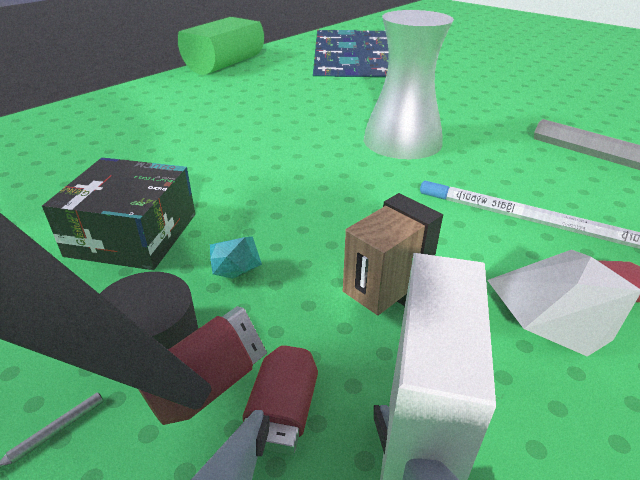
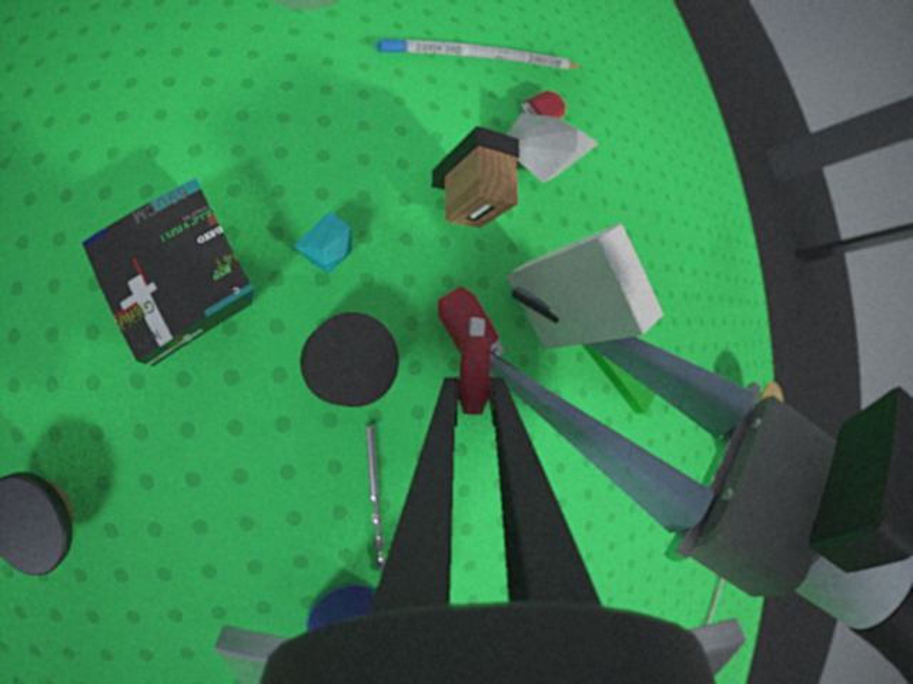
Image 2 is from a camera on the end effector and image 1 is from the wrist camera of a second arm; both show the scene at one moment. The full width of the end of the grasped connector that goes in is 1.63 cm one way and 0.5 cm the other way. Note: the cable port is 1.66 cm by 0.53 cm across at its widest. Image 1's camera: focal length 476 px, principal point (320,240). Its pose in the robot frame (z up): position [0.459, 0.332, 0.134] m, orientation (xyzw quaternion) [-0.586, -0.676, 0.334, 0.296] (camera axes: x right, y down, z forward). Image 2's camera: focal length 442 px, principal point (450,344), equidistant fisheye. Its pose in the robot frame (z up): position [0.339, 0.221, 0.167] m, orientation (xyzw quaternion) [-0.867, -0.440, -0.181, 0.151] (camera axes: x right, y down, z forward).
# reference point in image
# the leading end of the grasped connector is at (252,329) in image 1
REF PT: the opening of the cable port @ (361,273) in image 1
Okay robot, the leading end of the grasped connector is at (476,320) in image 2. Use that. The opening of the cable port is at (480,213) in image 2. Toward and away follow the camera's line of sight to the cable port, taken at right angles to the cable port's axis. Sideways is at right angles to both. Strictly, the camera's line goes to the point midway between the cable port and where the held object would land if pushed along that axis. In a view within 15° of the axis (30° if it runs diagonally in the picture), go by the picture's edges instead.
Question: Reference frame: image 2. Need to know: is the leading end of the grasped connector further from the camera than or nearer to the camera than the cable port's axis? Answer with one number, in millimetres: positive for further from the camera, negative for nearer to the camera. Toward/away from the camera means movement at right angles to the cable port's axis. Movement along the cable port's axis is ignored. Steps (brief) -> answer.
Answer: Image 2: tip at (476,320), cable port at (480,213)
Image 1: tip at (252,329), cable port at (361,273)
Let g be the gap along the axis, d the offset away from image 2's camera, and s the offset to the right in image 2
s ≈ -1.8 mm
In image 2 it looks 38.7 mm out along the axis: 0.92 g + 0.4 d = 38.7
In image 1 it looks -4.3 mm across the axis (down is positive): 0.92 d + 0.4 s = -4.3
Solving: g = 43.8 mm, d = -3.9 mm
So: -3.9
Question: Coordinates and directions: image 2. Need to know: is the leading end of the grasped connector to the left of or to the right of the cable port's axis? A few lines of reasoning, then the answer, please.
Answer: Tip at (476,320), cable port at (480,213)
Gap along the axis ≈ 44.0 mm
Pushed straight in, it lands at (475,209)
Its miss has a component of 4.6 px to the left
Scale that way ≈ 2.55 px/mm
Offset = 4.6 / 2.55 = 1.8 mm
So: Left
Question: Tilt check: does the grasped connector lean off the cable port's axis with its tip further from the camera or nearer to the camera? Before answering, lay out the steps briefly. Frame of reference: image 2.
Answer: If it were straight, the grasped connector would be seen about 80° from end-on
It's seen about 85° from end-on
Its tail end leans 85 - 80 = 5° further from the camera, so its tip points nearer to the camera
So: Nearer
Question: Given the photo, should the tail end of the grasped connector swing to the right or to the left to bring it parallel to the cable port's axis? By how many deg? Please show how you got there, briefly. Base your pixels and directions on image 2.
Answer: Tip at (476,320)
30 mm back along its center line: (473,402)
If it were straight, that would be at (476,403)
The difference has a component of 3.8 px to the left
At about 2.76 px/mm, that's 3.8 / 2.76 = 1.4 mm
Its tail end leans asin(1.4 / 30) = 3° that way, so its tip points to the right
So: 3° right
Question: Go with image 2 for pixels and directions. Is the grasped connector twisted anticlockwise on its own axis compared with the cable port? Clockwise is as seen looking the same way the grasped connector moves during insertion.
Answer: Yes
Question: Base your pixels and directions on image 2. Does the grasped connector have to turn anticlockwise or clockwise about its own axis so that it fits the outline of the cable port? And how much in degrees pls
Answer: 28° clockwise
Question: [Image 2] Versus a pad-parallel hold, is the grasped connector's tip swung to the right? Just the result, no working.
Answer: Yes
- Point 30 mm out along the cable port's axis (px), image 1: (296,317)
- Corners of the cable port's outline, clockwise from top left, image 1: (357,251), (368,258), (365,295), (354,287)
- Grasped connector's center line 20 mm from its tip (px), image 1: (195,372)
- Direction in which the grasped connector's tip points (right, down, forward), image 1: [0.71, -0.49, 0.50]
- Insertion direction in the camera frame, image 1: [0.72, -0.41, 0.56]
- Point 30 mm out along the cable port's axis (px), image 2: (481,286)
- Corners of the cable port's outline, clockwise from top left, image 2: (464,219), (485,204), (496,207), (475,221)
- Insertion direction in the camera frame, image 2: [0.00, -0.99, 0.12]
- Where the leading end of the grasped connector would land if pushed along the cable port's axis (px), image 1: (354,263)
